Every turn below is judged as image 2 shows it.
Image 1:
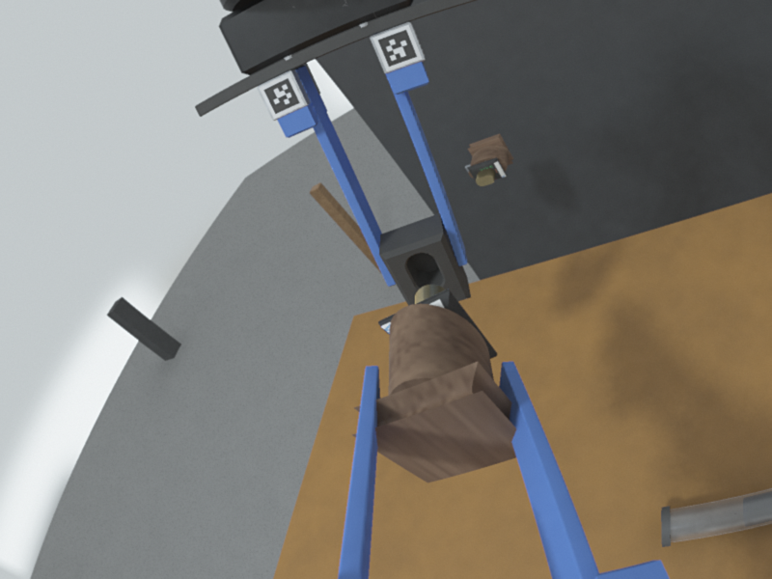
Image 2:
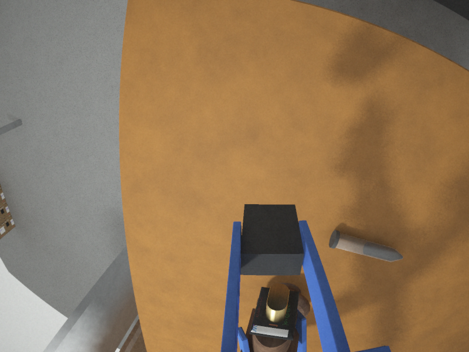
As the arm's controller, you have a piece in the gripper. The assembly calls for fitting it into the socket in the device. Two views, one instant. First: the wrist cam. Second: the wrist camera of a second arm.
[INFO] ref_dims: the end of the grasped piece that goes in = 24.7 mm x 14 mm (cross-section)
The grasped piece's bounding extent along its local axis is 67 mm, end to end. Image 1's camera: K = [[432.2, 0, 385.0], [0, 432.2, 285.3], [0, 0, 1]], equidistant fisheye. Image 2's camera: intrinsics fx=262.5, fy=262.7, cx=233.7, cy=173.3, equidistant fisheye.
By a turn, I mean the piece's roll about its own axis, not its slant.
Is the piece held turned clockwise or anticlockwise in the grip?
Clockwise
